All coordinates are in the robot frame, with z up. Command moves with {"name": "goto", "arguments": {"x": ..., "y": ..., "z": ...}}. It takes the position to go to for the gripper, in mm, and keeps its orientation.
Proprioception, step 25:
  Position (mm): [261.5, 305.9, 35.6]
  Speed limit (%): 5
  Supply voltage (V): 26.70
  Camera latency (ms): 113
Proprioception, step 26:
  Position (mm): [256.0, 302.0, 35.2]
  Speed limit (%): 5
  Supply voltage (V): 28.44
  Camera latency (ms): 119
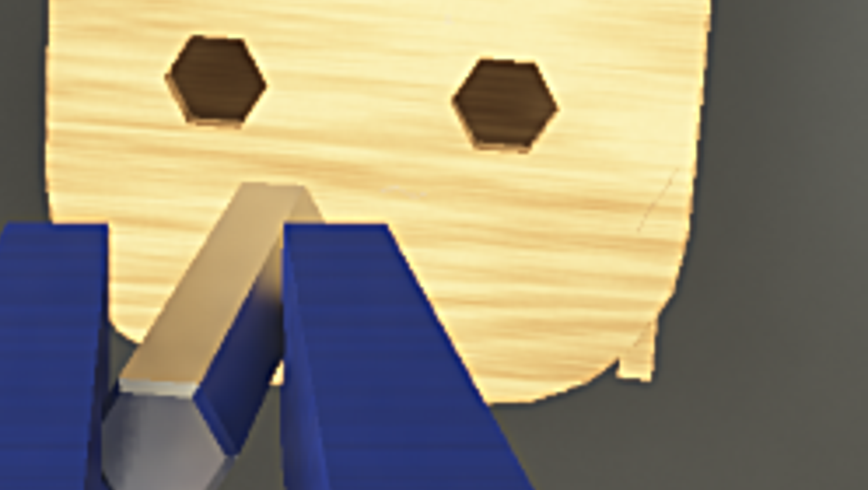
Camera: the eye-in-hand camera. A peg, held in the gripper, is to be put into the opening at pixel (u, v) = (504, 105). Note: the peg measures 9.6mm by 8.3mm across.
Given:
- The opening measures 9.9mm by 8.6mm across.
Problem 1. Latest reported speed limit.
5%

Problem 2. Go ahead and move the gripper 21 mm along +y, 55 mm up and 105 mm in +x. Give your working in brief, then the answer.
Now at [256.0, 302.0, 35.2]
Move by [105.0, 21.0, 55.0]
x: 256.0 + 105.0 = 361.0
y: 302.0 + 21.0 = 323.0
z: 35.2 + 55.0 = 90.2
Answer: {"name": "goto", "arguments": {"x": 361.0, "y": 323.0, "z": 90.2}}
